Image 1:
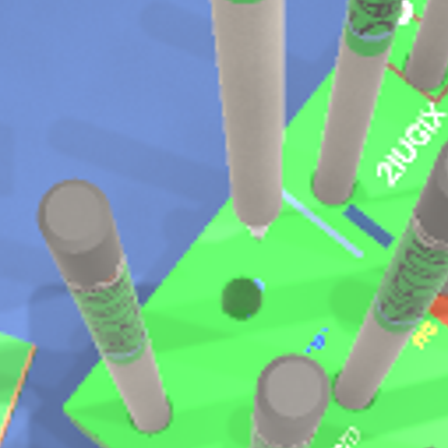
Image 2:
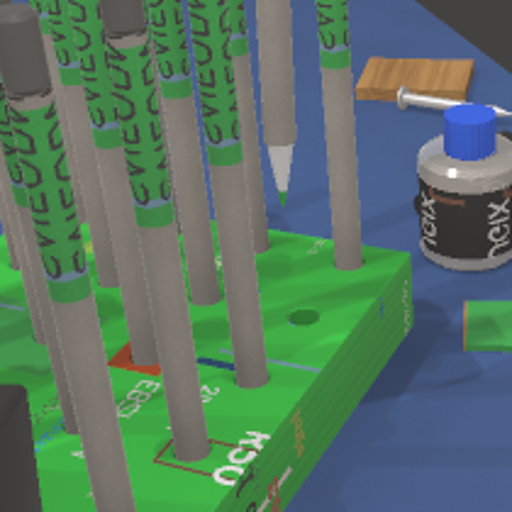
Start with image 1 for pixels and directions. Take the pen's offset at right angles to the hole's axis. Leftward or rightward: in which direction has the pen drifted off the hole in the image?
Rightward
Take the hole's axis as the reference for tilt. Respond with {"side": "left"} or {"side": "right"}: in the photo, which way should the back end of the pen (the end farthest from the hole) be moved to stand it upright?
{"side": "right"}
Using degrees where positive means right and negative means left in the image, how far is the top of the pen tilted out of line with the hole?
-2°
